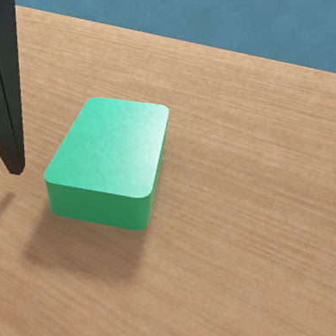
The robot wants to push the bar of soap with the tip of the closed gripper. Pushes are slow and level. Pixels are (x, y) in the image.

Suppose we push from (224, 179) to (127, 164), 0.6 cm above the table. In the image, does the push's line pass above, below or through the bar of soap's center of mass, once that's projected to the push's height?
Through it

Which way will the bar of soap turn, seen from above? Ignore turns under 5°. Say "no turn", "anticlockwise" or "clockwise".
no turn
